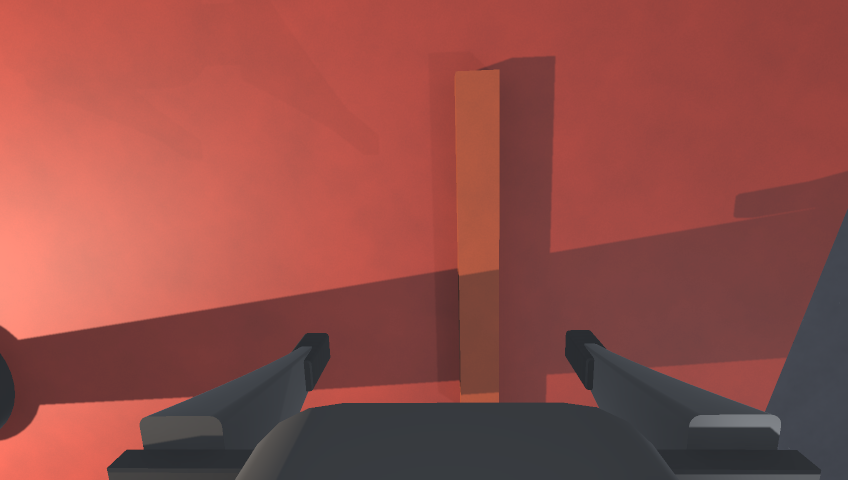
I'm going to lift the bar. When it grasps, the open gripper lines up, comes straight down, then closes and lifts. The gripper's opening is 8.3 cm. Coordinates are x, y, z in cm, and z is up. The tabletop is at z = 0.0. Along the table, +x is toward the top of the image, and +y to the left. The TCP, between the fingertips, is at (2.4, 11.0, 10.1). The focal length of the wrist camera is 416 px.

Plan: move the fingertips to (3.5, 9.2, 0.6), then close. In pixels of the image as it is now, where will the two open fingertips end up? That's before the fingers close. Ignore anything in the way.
(402, 255) and (548, 252)

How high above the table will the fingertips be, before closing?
0.6 cm

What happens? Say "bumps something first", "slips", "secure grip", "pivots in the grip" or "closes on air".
secure grip

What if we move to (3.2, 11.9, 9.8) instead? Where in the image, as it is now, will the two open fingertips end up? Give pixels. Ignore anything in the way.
(306, 321) and (537, 319)

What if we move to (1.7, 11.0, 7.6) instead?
(346, 335) and (545, 333)

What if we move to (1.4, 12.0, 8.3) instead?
(317, 348) and (523, 346)

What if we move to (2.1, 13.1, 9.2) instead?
(282, 343) and (500, 341)
